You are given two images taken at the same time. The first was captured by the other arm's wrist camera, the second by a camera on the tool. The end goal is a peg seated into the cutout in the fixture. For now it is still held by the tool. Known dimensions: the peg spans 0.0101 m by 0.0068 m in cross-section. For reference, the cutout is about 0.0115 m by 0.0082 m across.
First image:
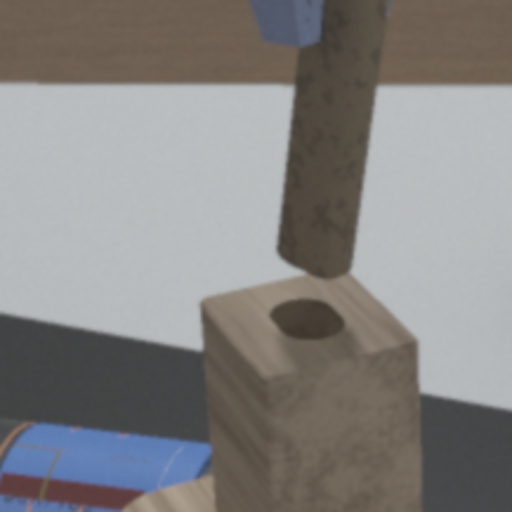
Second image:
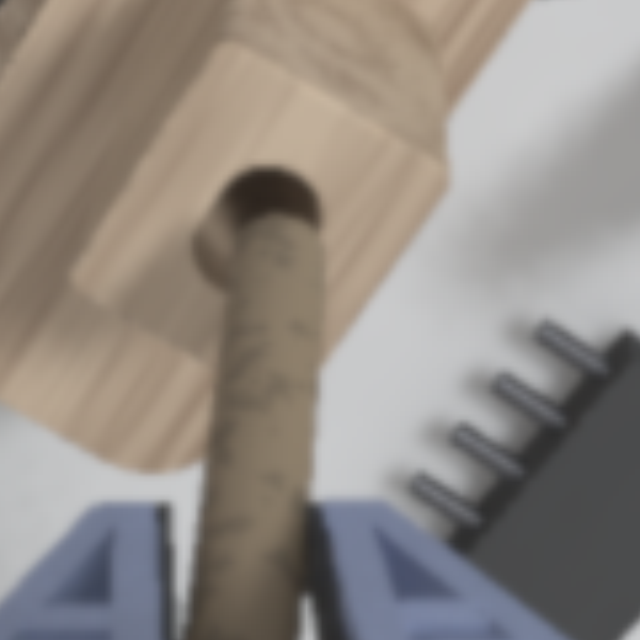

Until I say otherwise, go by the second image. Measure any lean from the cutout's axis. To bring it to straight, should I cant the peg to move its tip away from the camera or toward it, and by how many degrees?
Tip away from the camera, 10.9°
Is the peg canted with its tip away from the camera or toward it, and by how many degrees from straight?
Tip toward the camera, 10.9°
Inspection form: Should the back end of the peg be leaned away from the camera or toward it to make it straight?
The back end should be leaned 10.9° toward the camera.
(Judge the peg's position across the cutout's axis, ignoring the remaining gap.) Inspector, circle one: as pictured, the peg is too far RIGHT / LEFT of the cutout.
Right
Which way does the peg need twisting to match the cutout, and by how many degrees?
Clockwise, 31.5°
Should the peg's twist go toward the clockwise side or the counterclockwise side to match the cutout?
clockwise
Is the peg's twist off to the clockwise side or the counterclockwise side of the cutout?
counterclockwise
